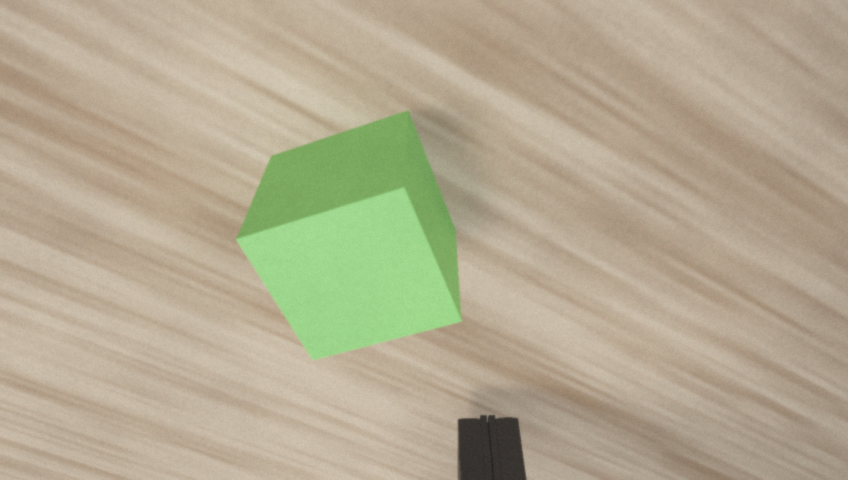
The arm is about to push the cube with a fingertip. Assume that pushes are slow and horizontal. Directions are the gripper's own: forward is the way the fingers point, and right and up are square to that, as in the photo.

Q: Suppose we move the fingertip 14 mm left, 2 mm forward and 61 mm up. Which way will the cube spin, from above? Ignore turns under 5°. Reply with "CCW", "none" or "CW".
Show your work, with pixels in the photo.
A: The push goes from (486, 441) to (409, 200).
In the photo, it goes mostly up.
The center of mass is at (361, 233). Projected to the push's height, it's at (363, 217).
The push's line passes right of the center of mass.
Pushing up, right of the center of mass, turns it counterclockwise.
Answer: CCW

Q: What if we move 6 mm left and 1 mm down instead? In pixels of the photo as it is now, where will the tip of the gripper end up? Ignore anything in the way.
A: (460, 444)
